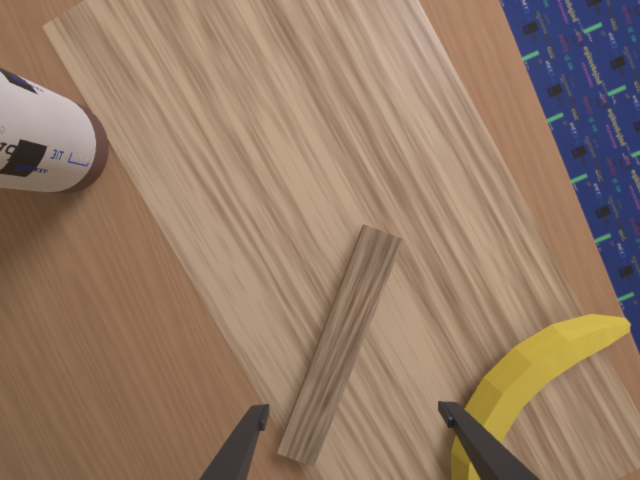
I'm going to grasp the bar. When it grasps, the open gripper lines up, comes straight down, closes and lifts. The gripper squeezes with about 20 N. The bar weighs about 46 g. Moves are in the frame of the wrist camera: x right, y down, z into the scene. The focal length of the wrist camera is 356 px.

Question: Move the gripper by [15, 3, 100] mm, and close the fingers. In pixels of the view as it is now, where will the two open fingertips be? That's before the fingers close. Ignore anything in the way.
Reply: [309, 349] and [413, 346]

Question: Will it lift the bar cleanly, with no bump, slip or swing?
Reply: Yes
